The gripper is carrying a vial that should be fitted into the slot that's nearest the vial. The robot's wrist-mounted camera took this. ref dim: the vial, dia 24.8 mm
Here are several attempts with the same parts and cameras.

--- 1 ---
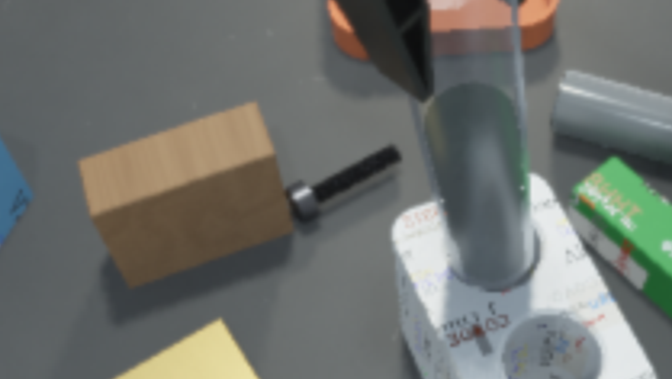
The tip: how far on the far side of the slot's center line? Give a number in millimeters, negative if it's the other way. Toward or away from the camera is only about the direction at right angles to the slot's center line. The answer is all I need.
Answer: -2.8

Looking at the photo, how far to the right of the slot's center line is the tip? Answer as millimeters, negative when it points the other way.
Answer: -0.9

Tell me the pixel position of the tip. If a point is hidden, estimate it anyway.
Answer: [491, 250]

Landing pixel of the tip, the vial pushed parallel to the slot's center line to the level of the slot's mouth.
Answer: [491, 253]

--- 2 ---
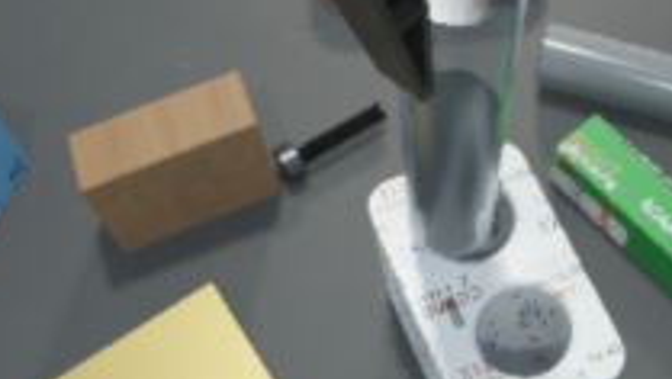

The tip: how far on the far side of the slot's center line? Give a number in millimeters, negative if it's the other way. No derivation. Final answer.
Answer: -2.4

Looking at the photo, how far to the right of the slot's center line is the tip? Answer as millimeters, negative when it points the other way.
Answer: -5.4

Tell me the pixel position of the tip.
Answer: [450, 219]

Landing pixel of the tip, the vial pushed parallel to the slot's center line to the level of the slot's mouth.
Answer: [450, 225]
